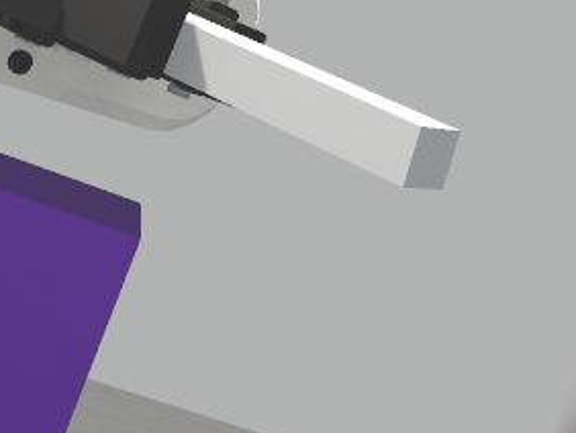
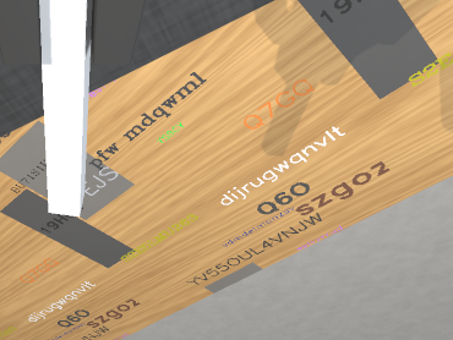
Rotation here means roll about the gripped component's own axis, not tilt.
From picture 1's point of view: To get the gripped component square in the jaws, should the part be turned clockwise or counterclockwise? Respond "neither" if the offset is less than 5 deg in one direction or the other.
Clockwise

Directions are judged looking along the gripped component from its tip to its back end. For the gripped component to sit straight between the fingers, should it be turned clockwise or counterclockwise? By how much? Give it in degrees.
Clockwise, 10 deg
